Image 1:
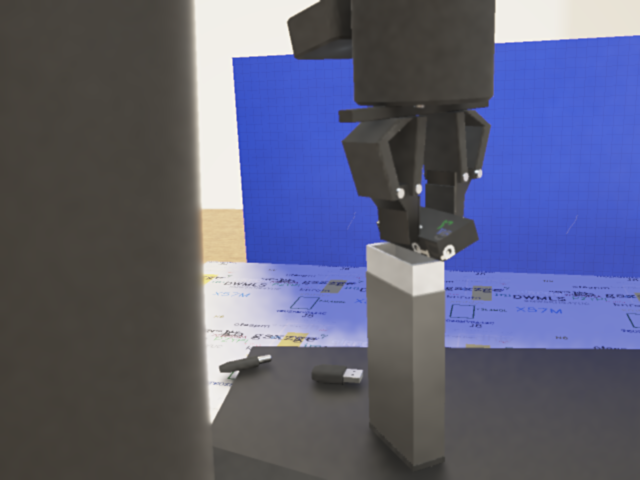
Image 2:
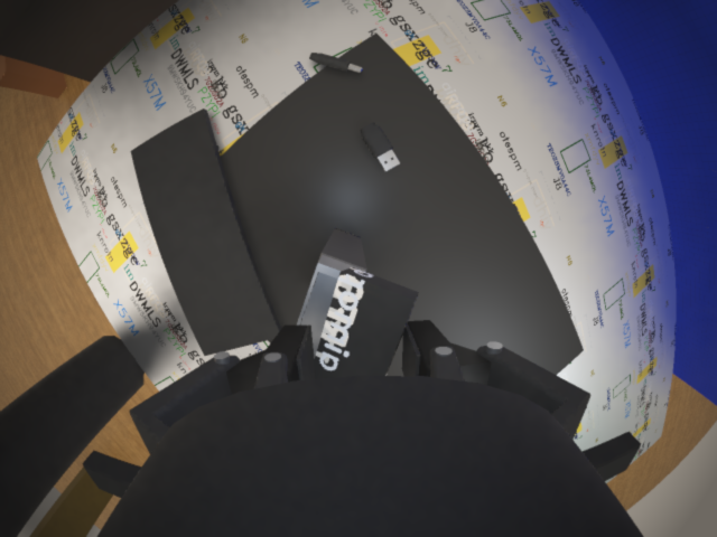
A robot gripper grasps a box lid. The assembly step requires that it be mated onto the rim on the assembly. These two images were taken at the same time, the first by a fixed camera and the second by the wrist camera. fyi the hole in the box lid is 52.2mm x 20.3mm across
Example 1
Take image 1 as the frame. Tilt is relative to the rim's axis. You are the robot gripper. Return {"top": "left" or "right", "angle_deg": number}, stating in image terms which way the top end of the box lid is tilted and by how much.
{"top": "left", "angle_deg": 16}
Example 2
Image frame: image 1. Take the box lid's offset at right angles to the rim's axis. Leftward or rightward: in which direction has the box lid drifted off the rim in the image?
Rightward
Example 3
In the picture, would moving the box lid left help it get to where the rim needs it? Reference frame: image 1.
Yes
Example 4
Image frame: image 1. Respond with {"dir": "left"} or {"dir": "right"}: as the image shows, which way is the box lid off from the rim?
{"dir": "right"}
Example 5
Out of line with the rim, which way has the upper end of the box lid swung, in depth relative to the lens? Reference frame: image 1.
Toward the lens
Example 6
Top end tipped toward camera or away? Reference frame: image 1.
toward
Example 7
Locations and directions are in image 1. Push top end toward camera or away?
away
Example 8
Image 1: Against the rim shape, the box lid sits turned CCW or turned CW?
CCW
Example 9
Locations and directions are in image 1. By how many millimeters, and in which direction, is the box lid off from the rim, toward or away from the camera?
9 mm away from the camera
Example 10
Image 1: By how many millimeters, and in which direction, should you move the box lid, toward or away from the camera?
9 mm toward the camera
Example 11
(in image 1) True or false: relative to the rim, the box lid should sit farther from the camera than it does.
False
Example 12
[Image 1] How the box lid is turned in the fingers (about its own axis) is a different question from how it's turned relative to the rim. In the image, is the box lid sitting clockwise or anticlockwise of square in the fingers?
clockwise
